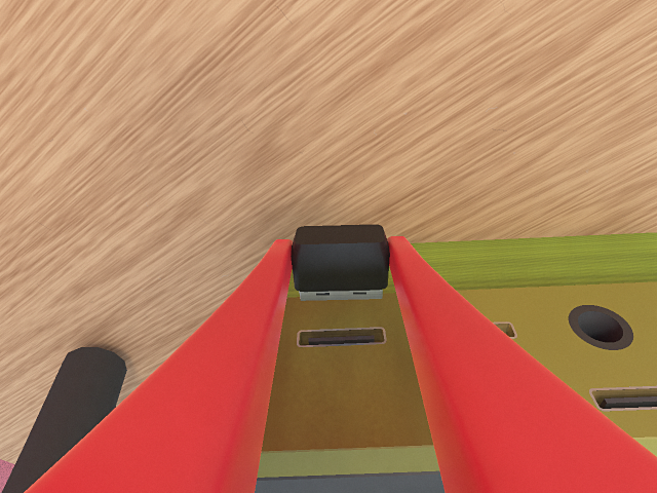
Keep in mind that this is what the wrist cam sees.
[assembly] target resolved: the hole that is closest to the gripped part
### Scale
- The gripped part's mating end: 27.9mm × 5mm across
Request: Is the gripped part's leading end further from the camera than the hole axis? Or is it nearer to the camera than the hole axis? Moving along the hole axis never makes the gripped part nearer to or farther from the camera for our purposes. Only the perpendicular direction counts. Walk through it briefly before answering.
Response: Leading end at (341, 295), hole at (341, 337)
Gap along the axis ≈ 9.9 mm
Pushed straight in, it lands at (341, 314)
Its miss has a component of 22.7 px further from the camera
Scale that way ≈ 2.24 px/mm
Offset = 22.7 / 2.24 = 10.1 mm
Answer: further

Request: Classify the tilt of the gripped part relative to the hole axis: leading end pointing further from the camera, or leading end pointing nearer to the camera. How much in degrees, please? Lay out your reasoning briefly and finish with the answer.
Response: If it were straight, the gripped part would be seen about 44° from end-on
It's seen about 44° from end-on
Its back end leans 44 - 44 = 0°
Answer: 0°

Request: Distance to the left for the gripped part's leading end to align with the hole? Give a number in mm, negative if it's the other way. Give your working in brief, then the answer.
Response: Leading end at (341, 295), hole at (341, 337)
Gap along the axis ≈ 9.9 mm
Pushed straight in, it lands at (341, 314)
Its miss has a component of 1.4 px to the right
Scale that way ≈ 2.87 px/mm
Offset = 1.4 / 2.87 = 0.5 mm
Answer: 0.5

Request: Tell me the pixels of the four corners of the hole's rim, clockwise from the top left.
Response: (299, 332), (382, 328), (384, 342), (298, 345)

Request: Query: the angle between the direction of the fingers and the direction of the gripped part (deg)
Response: 74°

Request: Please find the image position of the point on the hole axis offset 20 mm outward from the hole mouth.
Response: (339, 296)

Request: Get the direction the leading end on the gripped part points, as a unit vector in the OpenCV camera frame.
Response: [0.03, 0.77, 0.63]

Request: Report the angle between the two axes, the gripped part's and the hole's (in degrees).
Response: 1°
